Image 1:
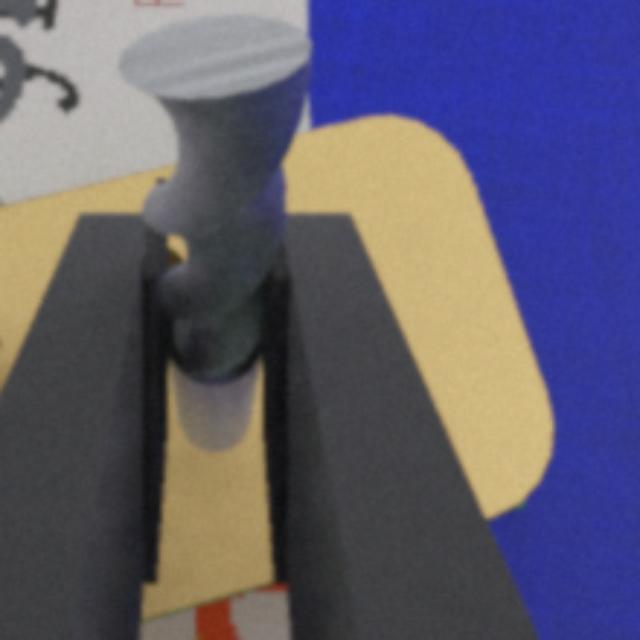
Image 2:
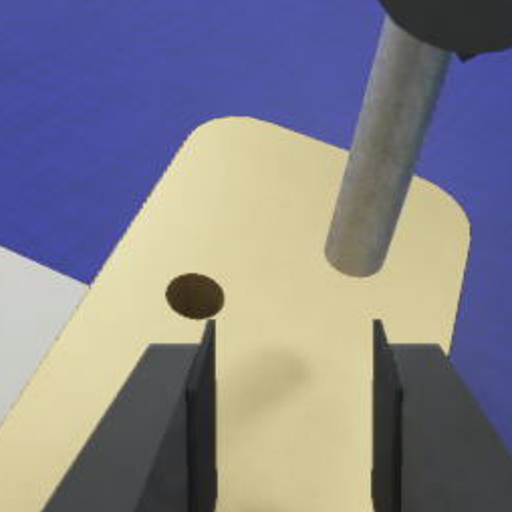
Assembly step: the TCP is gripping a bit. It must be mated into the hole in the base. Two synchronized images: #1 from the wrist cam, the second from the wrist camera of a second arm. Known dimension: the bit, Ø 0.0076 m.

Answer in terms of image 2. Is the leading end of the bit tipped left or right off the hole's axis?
right
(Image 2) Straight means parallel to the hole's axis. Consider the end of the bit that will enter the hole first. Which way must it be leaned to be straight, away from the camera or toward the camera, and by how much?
Toward the camera, 2°
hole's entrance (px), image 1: [156, 277]
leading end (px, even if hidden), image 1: [215, 414]
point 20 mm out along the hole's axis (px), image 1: [157, 241]
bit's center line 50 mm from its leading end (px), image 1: [214, 307]
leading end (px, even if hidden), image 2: [353, 258]
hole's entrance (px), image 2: [195, 295]
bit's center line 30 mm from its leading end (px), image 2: [412, 62]
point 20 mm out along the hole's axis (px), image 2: [220, 188]
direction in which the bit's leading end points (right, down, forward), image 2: [-0.16, 0.74, 0.65]
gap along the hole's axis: 1.51 cm
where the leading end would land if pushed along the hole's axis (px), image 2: [323, 333]
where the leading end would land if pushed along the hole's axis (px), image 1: [208, 427]
